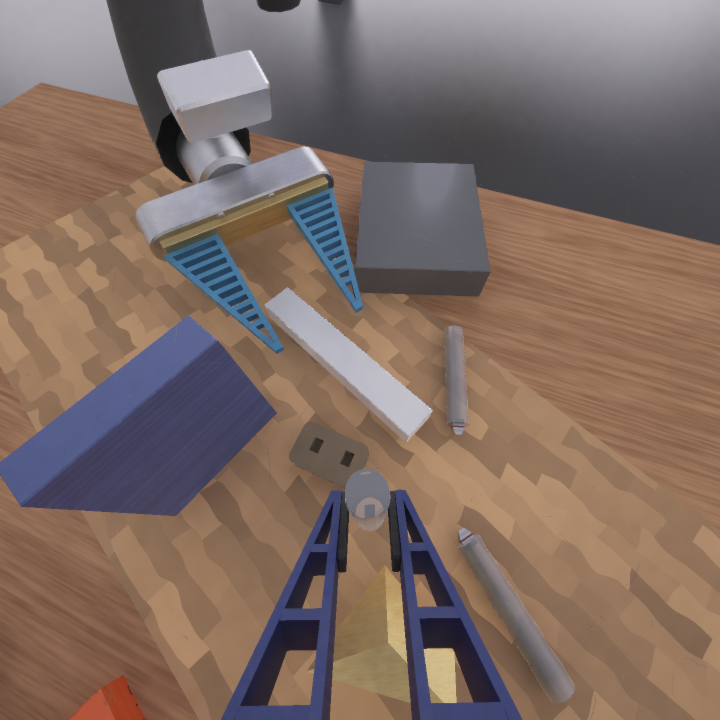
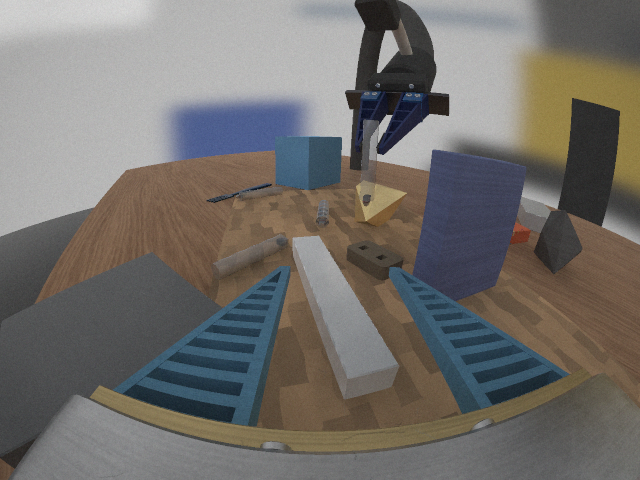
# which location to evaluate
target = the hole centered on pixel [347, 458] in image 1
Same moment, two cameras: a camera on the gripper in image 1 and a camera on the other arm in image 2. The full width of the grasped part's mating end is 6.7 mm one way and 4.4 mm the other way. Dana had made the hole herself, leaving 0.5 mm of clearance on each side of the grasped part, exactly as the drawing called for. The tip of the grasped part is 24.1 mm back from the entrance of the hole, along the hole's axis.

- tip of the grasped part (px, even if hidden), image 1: (370, 515)
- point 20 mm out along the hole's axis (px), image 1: (344, 451)
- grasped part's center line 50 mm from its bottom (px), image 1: (368, 501)
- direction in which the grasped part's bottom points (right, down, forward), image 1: [0.02, 0.50, 0.87]
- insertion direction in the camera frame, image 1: [0.01, 0.46, 0.89]
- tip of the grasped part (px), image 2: (366, 205)
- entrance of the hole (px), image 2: (363, 247)
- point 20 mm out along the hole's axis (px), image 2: (366, 222)
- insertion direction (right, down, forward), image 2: [-0.03, 0.91, 0.40]
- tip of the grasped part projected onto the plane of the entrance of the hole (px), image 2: (363, 232)
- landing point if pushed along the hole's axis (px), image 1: (370, 516)
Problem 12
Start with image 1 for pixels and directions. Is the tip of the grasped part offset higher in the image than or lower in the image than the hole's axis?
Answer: lower
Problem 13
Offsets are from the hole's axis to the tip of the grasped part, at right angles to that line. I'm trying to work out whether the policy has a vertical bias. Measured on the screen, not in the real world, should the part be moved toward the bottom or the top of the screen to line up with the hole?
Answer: Top
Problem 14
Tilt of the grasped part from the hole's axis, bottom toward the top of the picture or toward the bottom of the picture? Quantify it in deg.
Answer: down, 3°
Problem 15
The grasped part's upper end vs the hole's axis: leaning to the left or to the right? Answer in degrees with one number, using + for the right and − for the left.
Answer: -1
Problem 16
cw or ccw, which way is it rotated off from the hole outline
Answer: ccw
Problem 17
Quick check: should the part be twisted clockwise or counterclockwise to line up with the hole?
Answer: clockwise
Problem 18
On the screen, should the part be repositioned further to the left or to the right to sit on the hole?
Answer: It should be repositioned further to the left.
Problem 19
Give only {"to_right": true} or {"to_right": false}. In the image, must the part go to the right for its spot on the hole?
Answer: {"to_right": false}
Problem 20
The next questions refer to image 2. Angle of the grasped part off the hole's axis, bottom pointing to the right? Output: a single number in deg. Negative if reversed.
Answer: 0
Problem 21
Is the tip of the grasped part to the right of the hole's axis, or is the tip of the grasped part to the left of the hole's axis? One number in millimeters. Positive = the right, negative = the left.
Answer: -1
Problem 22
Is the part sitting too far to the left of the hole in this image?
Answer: Yes
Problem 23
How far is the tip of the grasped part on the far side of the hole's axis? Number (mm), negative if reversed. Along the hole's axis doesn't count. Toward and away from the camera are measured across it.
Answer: 31
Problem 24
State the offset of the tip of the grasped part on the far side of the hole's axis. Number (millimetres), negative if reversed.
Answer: 31
